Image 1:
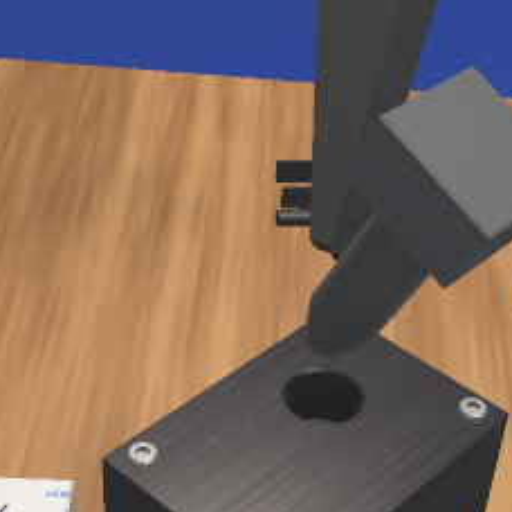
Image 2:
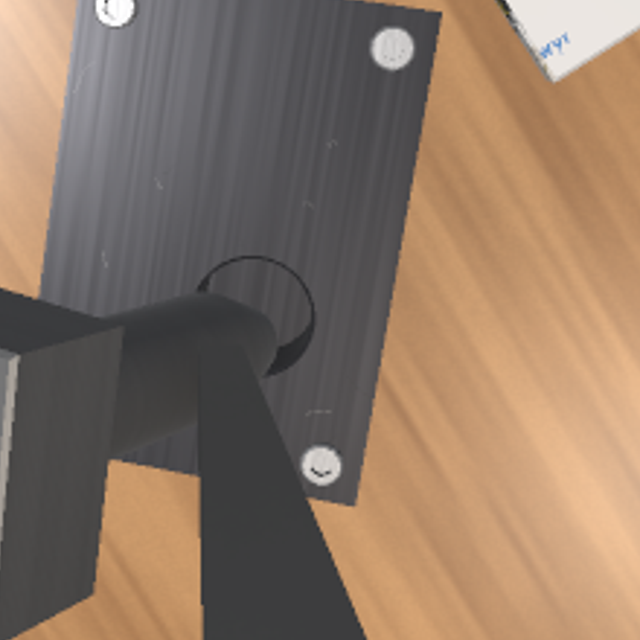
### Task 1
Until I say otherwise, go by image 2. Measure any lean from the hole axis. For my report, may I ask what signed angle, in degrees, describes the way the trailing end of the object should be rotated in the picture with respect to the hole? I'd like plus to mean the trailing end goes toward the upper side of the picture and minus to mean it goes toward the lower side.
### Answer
-2°
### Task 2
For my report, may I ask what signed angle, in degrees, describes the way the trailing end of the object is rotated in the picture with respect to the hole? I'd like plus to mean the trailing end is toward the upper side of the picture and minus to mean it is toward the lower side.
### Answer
+2°
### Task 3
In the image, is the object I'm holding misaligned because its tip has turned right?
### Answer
Yes
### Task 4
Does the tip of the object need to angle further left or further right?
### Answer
Further left
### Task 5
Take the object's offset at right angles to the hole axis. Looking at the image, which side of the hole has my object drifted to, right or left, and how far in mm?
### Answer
Right, 0.8 mm
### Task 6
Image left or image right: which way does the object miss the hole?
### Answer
Image right
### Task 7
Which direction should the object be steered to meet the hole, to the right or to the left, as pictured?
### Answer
It should be steered to the left.
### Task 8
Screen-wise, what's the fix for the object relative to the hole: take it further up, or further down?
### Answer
Take it further down on the screen.
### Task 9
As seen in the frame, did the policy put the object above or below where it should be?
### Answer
Above
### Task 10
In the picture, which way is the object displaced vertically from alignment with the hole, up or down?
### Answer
Up
